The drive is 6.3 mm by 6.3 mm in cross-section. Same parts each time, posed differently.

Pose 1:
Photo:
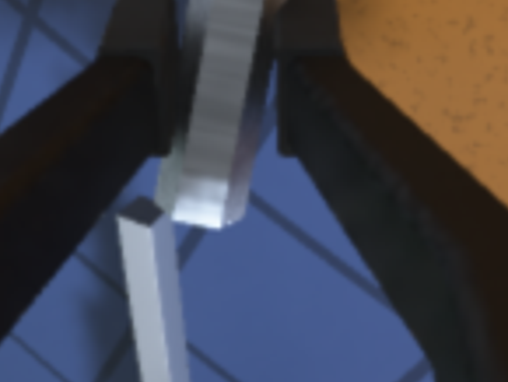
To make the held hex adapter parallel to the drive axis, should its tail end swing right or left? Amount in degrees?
14 deg left
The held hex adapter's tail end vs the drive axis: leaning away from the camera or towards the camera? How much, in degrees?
16 deg away
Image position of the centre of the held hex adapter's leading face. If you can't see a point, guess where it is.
(198, 211)
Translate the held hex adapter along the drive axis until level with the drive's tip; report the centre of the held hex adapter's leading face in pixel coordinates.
(200, 233)
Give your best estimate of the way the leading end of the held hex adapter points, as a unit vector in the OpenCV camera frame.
[-0.19, 0.98, 0.10]

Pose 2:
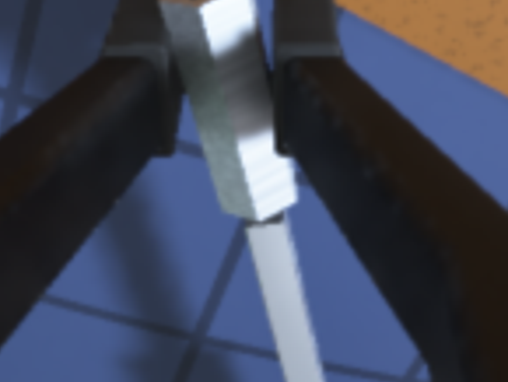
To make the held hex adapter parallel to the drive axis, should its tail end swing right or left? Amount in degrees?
1 deg right
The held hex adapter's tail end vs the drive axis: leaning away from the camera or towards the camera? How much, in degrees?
4 deg towards
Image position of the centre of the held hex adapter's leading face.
(259, 193)
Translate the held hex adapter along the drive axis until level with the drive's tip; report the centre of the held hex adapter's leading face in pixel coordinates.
(264, 213)
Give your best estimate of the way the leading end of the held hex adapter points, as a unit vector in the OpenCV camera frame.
[0.17, 0.85, 0.50]

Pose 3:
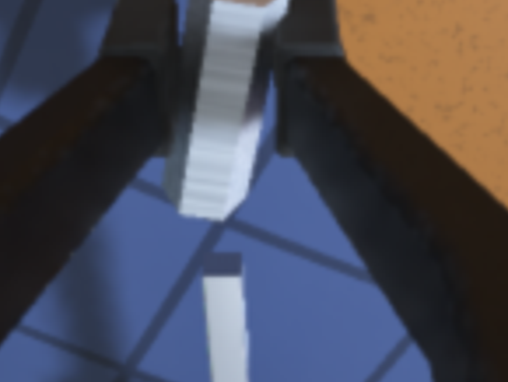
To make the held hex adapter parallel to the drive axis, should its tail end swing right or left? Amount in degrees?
10 deg left
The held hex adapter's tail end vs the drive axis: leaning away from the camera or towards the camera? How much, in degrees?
8 deg towards
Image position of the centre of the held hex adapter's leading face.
(203, 192)
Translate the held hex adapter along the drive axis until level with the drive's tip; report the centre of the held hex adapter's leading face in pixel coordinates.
(208, 259)
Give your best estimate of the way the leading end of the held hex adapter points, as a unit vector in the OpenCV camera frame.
[-0.19, 0.85, 0.49]

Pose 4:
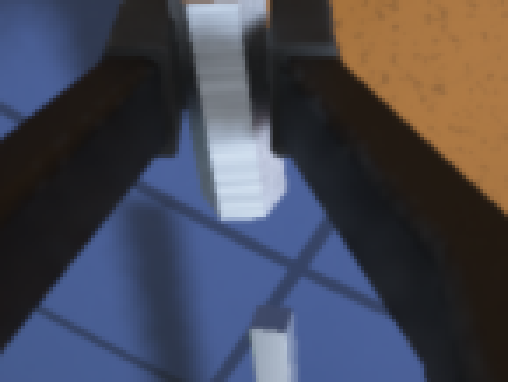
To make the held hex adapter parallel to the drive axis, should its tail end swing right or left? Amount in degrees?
2 deg right
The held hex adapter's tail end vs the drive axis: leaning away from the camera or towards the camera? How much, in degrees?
7 deg towards
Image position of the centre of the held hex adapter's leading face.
(244, 194)
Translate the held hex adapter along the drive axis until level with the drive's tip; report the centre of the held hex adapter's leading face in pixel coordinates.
(255, 310)
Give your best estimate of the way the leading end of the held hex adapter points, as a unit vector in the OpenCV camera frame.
[0.07, 0.86, 0.51]

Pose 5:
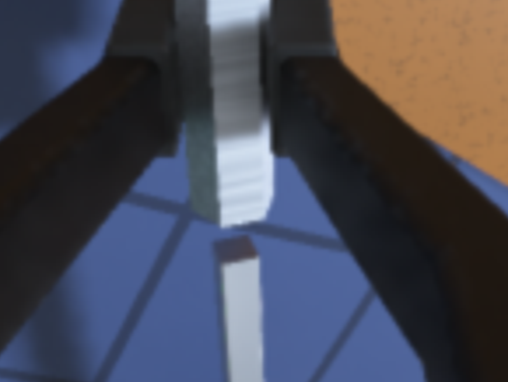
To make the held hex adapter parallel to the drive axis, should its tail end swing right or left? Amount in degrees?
0 deg
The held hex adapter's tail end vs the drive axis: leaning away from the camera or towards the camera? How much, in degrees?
0 deg
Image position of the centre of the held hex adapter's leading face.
(232, 202)
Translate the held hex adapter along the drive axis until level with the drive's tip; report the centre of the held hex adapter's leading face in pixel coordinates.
(235, 250)
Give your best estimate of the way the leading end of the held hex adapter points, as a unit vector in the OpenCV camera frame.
[0.01, 0.91, 0.41]

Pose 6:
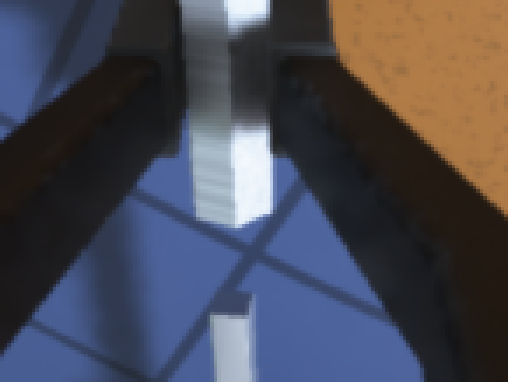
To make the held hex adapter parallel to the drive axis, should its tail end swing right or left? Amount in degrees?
0 deg
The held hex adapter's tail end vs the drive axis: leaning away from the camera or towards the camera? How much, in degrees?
0 deg
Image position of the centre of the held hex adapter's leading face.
(231, 202)
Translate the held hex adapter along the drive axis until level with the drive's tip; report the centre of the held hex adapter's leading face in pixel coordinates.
(237, 300)
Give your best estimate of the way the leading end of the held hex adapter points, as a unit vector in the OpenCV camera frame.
[0.00, 0.92, 0.40]
